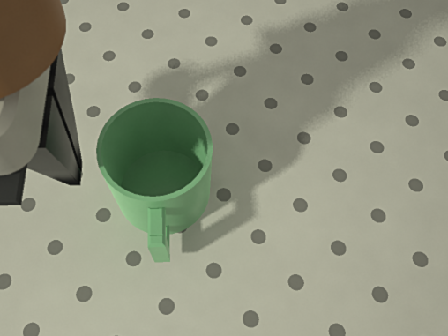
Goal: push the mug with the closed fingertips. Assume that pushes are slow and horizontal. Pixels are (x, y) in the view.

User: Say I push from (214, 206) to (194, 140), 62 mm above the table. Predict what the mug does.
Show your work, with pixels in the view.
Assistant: In the view, it goes mostly up.
The center of mass is at (160, 181). Projected to the push's height, it's at (157, 166).
The push's line passes right of the center of mass.
Pushing up, right of the center of mass, turns it counterclockwise.
Answer: It slides, and turns counterclockwise by about 35° (seen from above).
